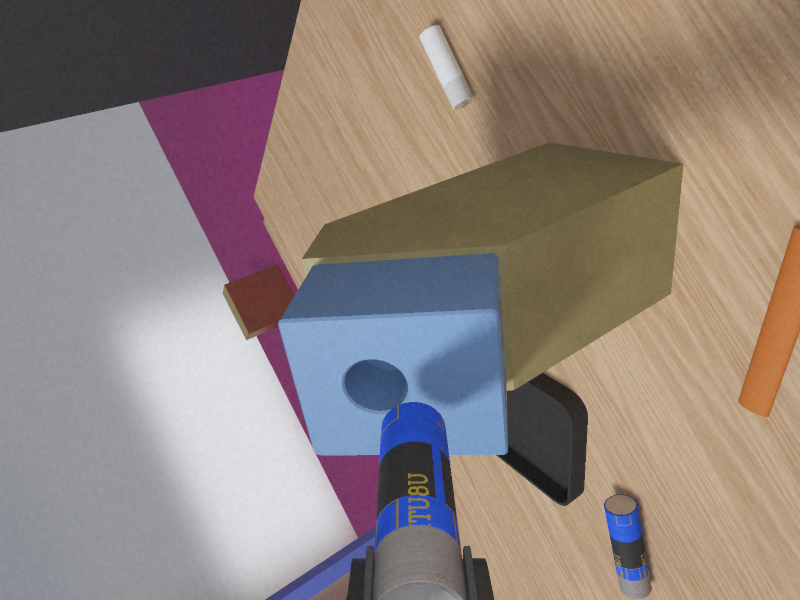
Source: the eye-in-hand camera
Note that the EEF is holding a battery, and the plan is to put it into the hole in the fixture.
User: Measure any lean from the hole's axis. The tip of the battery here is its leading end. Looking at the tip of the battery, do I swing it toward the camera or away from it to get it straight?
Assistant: Toward

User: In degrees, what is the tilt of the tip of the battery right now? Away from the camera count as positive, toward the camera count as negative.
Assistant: +9°

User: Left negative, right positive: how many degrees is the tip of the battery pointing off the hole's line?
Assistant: -6°

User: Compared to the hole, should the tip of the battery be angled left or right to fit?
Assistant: Right.

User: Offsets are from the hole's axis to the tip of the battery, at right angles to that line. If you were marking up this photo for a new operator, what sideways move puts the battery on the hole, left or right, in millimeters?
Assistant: Left, 15.5 mm

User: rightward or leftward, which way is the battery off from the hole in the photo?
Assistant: rightward
